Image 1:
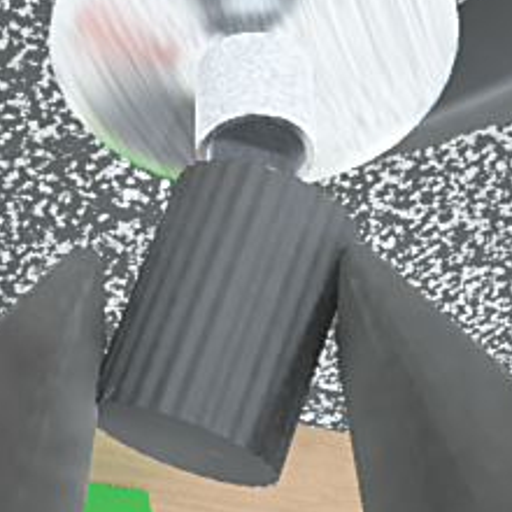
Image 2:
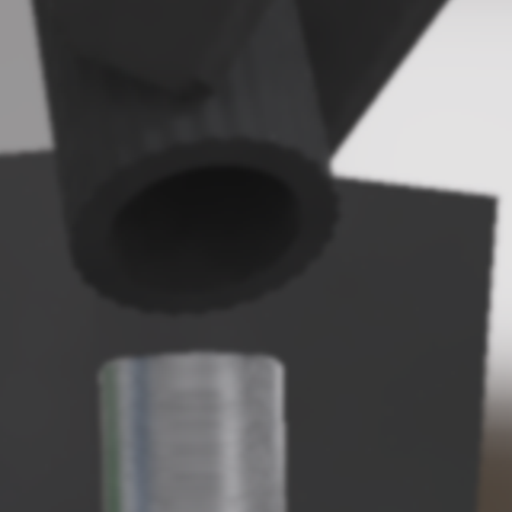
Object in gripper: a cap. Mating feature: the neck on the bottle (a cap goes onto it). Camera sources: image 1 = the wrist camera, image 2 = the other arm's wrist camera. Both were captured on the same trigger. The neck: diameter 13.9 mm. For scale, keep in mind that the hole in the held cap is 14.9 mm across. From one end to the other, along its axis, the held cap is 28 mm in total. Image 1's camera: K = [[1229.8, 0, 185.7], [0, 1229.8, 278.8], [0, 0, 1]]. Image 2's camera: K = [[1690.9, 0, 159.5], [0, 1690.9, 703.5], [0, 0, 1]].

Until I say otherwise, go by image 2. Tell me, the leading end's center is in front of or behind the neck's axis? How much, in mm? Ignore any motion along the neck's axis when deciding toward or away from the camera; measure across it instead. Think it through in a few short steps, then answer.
Image 2: leading end at (204, 232), neck at (190, 367)
Image 1: leading end at (267, 211), neck at (256, 155)
Let g be the gap along the axis, d the offset away from image 2's camera, and s the offset to the right in image 2
s ≈ 1.3 mm
In image 2 it looks 10.0 mm out along the axis: 0.98 g - 0.17 d = 10.0
In image 1 it looks 1.0 mm across the axis (right is positive): -0.97 d - 0.24 s = 1.0
Solving: g = 10.0 mm, d = -1.4 mm
=> in front, 1.4 mm
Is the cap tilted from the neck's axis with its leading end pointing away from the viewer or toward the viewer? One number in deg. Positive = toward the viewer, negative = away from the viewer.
24
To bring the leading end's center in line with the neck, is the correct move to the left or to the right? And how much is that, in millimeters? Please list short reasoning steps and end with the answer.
Leading end at (204, 232), neck at (190, 367)
Gap along the axis ≈ 9.9 mm
Pushed straight on, it lands at (207, 363)
Its miss has a component of 17.5 px to the right
Scale that way ≈ 13.17 px/mm
Offset = 17.5 / 13.17 = 1.3 mm
=> left, 1.3 mm
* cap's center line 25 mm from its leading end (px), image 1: (188, 422)
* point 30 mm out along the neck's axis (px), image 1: (264, 376)
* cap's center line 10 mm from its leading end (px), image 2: (185, 128)
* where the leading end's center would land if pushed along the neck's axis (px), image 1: (265, 144)
